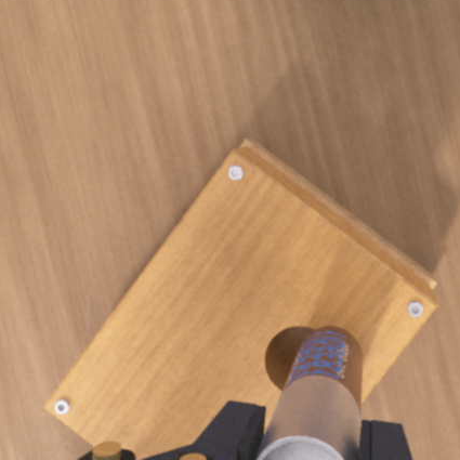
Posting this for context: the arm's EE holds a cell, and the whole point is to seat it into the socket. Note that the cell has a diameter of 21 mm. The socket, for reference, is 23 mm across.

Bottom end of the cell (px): (330, 358)
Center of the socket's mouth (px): (299, 361)
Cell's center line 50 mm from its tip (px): (312, 439)
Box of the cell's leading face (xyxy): [298, 325, 363, 392]
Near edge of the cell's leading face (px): (336, 326)
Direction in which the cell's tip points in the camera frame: [0.09, 0.06, 0.99]

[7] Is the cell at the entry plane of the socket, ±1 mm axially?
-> Yes
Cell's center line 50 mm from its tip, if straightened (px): (320, 457)
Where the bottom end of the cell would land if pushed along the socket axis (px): (330, 357)

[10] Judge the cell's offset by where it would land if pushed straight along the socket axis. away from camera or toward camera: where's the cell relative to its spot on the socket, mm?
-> toward camera, 3 mm

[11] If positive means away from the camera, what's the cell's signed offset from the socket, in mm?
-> -3 mm

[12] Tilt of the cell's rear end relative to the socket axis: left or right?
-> Left

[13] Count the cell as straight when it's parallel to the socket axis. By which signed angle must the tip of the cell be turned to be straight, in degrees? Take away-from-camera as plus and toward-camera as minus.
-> -4°

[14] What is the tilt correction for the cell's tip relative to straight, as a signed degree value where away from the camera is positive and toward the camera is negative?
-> -4°

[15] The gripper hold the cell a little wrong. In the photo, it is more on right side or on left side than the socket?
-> Right side
